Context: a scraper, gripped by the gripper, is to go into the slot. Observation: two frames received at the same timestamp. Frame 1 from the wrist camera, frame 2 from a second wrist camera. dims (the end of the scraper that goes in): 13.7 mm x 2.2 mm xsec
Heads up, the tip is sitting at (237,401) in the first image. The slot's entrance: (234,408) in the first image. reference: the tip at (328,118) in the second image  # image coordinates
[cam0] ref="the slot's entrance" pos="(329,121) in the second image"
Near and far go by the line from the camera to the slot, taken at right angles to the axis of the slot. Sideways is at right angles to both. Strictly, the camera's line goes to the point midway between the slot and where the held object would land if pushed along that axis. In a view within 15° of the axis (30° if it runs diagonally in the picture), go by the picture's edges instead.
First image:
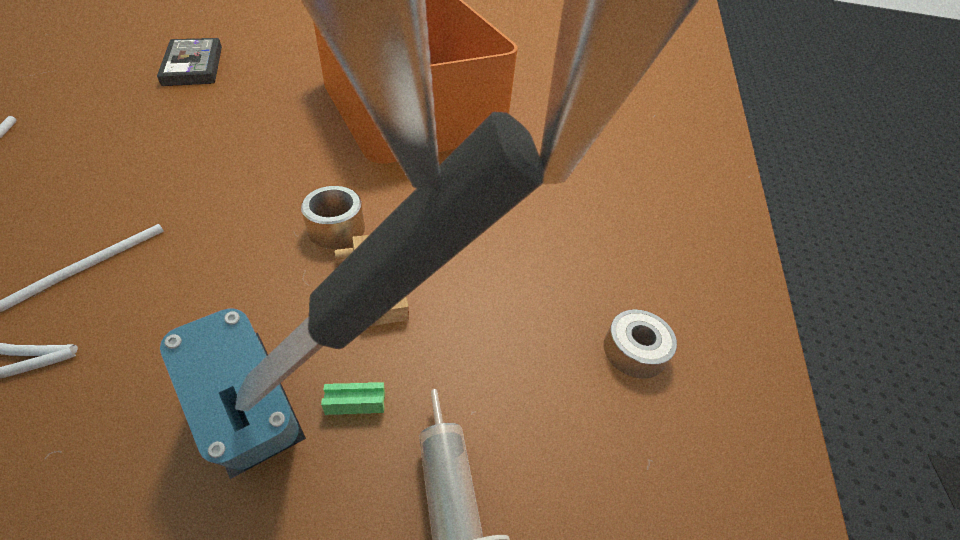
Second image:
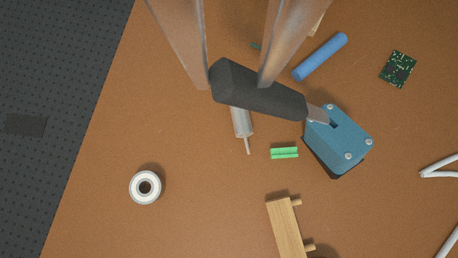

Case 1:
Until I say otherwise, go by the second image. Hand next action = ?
Swing the scraper's tail end 19° right and 28° away from the camera, pivoting on its tip. Turn it 28° counterclockwise, as seen from its tail end. Shift the scraper 1.7 mm right and 2.3 mm away from the camera. Then push it straight in.

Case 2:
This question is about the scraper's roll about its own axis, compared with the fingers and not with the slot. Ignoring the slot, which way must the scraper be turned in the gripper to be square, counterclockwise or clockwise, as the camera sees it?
It must be turned clockwise in the gripper.
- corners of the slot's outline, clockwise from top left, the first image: (218,392), (233,385), (249,424), (234,432)
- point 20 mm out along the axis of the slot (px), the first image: (222,398)
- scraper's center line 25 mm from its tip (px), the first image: (268,374)
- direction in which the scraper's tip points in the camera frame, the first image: [-0.68, 0.53, 0.51]
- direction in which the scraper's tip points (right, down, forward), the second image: [0.67, 0.08, 0.74]
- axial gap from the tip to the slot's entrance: 8.1 mm
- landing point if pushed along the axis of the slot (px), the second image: (327,122)
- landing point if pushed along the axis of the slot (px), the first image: (241,405)

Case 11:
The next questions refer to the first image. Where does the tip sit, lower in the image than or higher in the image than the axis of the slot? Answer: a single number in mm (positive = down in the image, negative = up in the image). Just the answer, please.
-1.3
